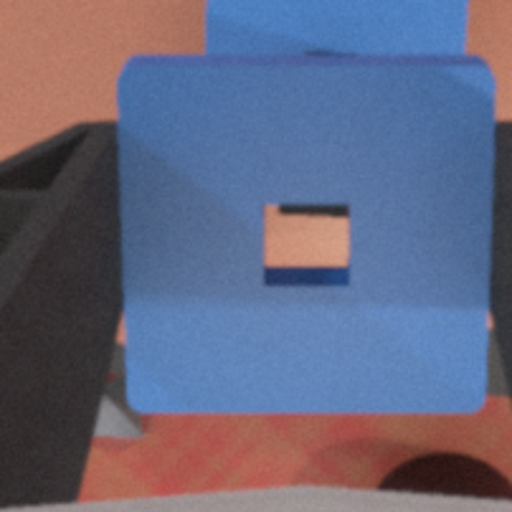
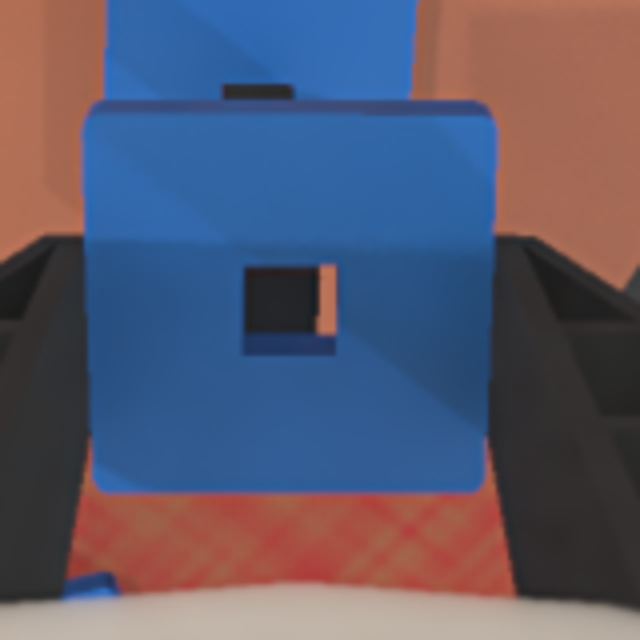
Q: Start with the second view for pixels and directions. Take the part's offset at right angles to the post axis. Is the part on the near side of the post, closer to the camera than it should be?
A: Yes
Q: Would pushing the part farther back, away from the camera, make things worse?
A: No
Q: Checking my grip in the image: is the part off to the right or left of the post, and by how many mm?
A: Right, 1.1 mm
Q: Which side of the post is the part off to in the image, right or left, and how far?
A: Right, 1.1 mm
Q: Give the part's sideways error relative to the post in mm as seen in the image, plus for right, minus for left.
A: +1.1 mm
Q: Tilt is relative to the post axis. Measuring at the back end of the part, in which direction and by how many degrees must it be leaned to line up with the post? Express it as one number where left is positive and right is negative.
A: -2°
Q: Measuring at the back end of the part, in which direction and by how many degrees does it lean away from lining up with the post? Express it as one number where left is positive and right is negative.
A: +2°
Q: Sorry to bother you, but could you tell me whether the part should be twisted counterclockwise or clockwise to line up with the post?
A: Clockwise
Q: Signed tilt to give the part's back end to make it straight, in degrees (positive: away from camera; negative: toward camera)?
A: +4°
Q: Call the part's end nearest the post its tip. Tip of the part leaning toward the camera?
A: No
